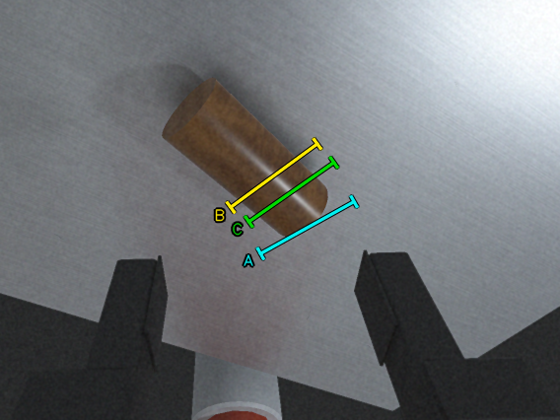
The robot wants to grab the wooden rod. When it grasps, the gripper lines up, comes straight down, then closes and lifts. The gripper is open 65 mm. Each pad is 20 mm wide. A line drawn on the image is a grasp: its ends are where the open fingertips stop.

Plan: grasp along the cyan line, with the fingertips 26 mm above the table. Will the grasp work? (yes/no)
no
